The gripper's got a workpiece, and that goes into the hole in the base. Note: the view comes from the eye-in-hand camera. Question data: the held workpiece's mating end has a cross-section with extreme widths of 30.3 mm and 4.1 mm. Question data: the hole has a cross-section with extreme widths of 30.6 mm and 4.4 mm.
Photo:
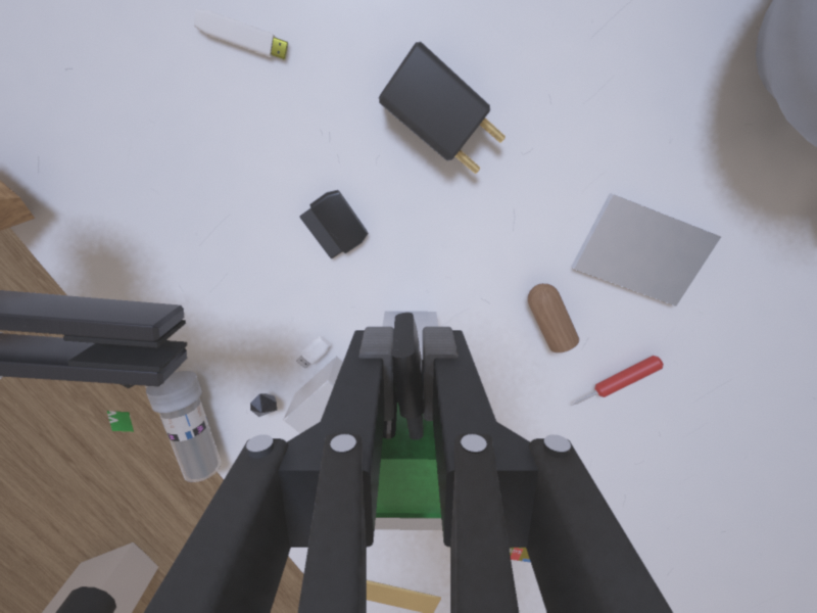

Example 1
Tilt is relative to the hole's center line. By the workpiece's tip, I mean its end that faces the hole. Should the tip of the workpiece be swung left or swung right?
It should be swung left.
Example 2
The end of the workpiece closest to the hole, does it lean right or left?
It leans right.
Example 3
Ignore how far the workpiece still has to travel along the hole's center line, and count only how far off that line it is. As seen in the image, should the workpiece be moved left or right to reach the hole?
Left
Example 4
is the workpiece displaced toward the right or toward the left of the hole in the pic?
toward the right
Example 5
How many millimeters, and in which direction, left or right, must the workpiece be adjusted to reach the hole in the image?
8.1 mm, left
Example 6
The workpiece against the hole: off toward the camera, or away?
toward the camera
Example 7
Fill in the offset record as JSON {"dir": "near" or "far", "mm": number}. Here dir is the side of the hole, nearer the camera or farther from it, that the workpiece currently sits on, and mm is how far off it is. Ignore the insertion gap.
{"dir": "near", "mm": 3.6}
